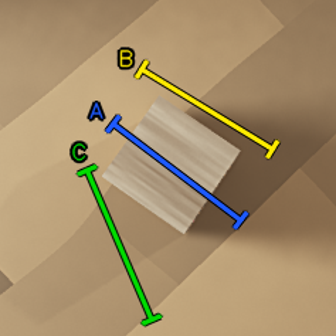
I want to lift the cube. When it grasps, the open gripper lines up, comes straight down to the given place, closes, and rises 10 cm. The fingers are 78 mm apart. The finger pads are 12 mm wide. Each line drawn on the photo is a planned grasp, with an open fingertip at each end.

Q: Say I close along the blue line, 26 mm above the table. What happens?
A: It's held firmly, and lifts cleanly.
